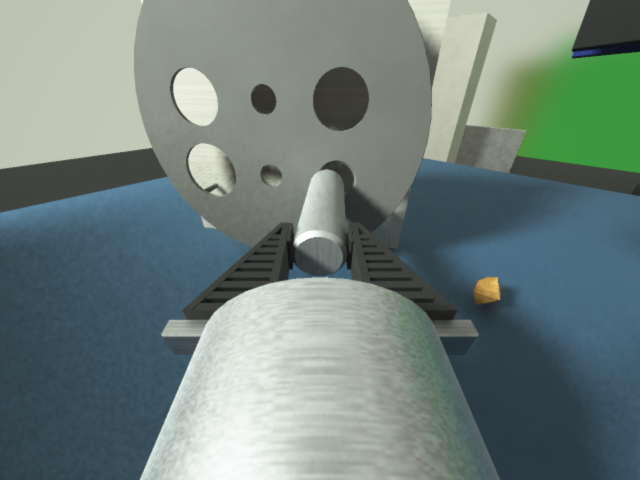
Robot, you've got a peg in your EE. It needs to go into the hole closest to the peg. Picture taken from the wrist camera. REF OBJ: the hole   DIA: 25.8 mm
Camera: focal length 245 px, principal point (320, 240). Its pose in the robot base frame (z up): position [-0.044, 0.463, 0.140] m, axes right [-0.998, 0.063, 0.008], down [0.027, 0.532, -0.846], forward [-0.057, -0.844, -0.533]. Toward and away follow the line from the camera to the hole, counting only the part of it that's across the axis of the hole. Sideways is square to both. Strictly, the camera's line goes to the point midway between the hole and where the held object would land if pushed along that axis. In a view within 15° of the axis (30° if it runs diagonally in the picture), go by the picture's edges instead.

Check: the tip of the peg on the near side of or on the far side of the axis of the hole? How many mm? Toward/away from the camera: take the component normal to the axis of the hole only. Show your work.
Tip at (326, 185), hole at (336, 180)
Gap along the axis ≈ 1.5 mm
Pushed straight in, it lands at (327, 184)
Its miss has a component of 8.0 px to the far side
Scale that way ≈ 1.26 px/mm
Offset = 8.0 / 1.26 = 6.3 mm
So: 6.3 mm to the far side
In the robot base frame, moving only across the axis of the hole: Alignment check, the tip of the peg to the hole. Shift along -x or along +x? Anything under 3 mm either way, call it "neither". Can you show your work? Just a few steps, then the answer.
Move right ≈ 5.1 mm, along [-0.90, 0.23, -0.38]
Move to the far side ≈ -6.3 mm, along [0.36, -0.10, -0.93]
x: 5.1 × -0.9 + -6.3 × 0.36 = -6.9 mm
So: -x
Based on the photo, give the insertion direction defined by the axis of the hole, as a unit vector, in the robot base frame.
[-0.25, -0.97, 0.00]
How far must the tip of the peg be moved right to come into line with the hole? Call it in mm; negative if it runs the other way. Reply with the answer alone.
+5.1
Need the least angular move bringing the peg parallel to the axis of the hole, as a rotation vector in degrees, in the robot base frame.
[0, 0, -7]
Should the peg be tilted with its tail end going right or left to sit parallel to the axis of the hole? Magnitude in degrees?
7° left
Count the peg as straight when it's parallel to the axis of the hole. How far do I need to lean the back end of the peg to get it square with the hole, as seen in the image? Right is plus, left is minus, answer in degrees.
-7°
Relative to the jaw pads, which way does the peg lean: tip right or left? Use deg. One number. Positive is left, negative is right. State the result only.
-4
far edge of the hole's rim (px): (329, 194)
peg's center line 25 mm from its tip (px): (325, 198)
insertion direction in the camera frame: [0.19, -0.52, 0.83]
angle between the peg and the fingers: 6°
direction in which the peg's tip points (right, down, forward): [0.06, -0.53, 0.84]
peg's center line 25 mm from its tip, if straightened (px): (320, 198)
